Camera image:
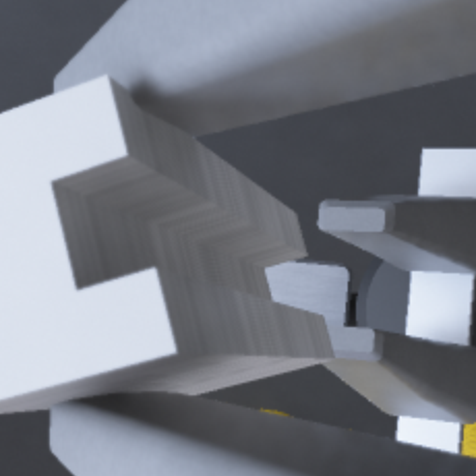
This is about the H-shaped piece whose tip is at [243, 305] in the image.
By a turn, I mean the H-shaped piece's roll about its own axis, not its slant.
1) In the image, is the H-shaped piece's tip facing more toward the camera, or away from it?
Away
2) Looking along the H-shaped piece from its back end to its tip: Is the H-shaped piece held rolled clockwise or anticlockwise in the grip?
Anticlockwise
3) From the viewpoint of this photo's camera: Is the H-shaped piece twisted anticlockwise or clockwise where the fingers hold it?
Anticlockwise
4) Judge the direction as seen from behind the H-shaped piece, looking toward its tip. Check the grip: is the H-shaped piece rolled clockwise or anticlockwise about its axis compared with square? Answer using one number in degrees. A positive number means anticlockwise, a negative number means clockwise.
16.5
